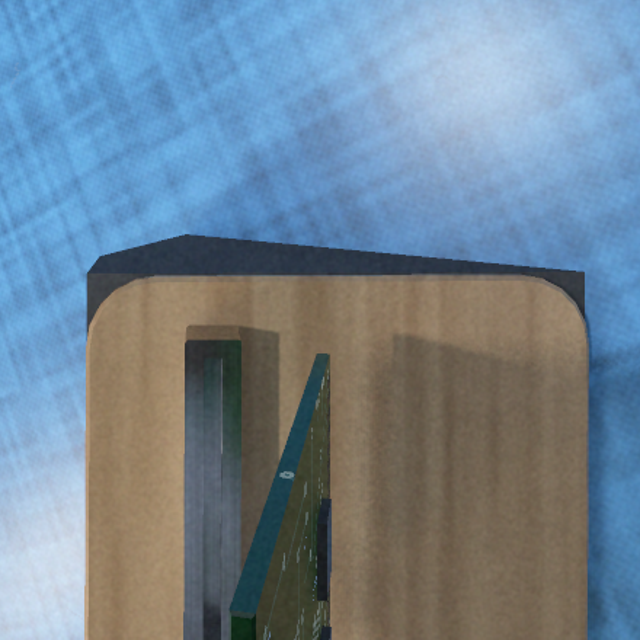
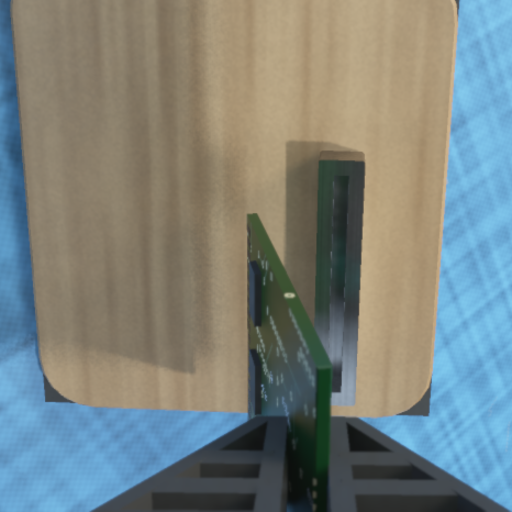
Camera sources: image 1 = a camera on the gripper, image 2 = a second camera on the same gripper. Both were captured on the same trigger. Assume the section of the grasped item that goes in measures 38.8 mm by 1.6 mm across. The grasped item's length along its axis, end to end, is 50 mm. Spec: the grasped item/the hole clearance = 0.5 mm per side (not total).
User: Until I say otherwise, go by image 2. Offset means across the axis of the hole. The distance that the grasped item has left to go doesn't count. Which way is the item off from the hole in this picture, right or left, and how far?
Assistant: Left, 13 mm

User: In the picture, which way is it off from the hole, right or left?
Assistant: left

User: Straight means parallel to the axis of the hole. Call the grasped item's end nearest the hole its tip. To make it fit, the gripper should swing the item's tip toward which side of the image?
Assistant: Right

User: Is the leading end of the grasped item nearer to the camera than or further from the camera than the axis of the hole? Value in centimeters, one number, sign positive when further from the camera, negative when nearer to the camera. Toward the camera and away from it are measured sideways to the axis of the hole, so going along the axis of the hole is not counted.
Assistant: 0.5

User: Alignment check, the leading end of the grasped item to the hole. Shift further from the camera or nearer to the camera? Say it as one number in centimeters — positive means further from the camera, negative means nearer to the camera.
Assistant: -0.5
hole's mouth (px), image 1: (212, 506)
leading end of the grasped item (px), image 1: (323, 510)
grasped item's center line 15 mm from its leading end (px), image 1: (309, 584)
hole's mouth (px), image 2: (337, 288)
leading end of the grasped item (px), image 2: (252, 327)
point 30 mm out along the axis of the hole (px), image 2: (335, 374)
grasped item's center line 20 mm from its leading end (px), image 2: (272, 389)
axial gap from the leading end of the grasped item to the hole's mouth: 0.9 cm
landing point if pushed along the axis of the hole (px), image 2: (258, 306)
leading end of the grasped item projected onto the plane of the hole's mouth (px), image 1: (313, 476)

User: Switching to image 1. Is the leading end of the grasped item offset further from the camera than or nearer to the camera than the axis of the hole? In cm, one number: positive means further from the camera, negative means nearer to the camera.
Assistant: -0.2

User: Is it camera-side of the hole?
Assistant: Yes.
